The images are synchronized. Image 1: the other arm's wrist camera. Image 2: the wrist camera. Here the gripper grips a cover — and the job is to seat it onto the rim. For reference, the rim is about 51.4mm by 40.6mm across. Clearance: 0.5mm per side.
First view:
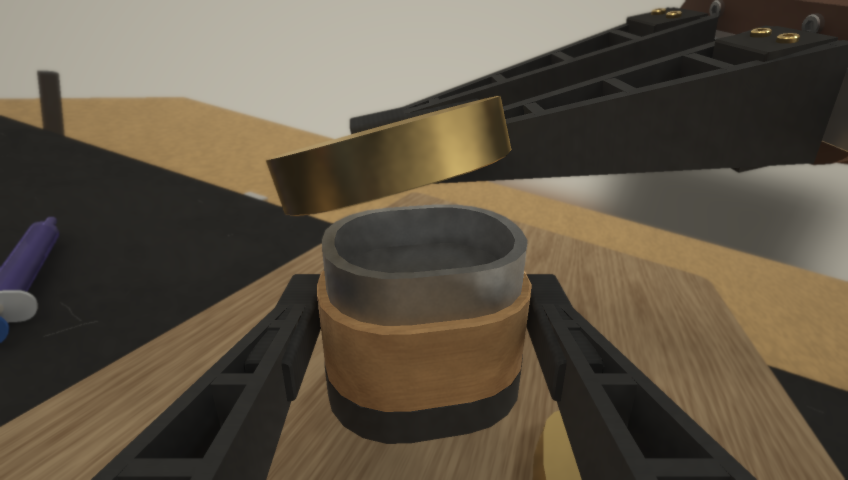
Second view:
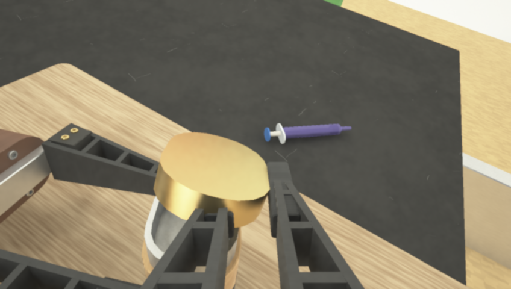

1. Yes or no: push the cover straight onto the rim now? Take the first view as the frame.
No. Tilt the cover's back end 15° right and 10° to the near side, pivoting on its leading end. Roll it 2° counterclockwise, as seen from its back end. Move the cover 6.8 mm right and 5.4 mm to the near side. Then slide it straight on.
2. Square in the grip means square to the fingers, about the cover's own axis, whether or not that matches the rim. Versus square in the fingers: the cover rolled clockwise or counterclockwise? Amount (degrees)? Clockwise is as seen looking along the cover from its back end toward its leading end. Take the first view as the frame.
3° counterclockwise
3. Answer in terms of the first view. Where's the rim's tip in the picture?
(424, 235)
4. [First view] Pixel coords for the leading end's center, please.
(397, 178)
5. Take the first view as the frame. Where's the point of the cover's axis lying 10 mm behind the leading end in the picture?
(386, 139)
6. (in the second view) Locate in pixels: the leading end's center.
(211, 184)
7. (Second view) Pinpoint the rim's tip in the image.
(195, 213)
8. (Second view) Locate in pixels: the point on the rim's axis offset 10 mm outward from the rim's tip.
(195, 198)
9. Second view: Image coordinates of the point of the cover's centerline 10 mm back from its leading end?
(217, 166)
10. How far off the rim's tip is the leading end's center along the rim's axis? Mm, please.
13.4 mm
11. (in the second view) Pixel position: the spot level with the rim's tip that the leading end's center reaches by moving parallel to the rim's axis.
(210, 204)
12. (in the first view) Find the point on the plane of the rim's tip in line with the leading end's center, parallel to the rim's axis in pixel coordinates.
(398, 226)
